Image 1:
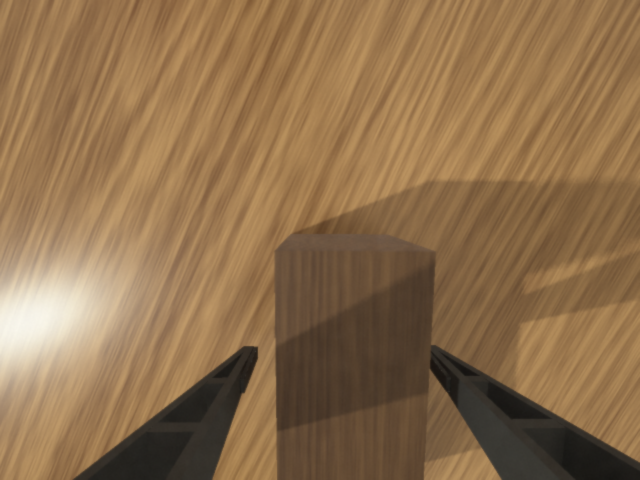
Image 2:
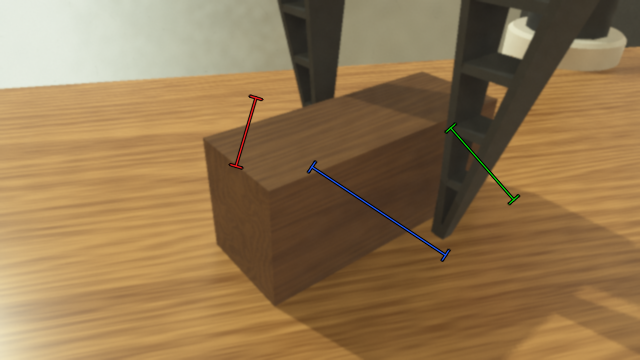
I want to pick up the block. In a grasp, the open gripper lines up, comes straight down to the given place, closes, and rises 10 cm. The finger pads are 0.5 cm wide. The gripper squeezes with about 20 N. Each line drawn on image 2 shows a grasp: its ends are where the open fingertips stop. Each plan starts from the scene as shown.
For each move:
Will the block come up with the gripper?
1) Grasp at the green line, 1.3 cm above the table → No.
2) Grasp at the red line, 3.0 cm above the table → No.
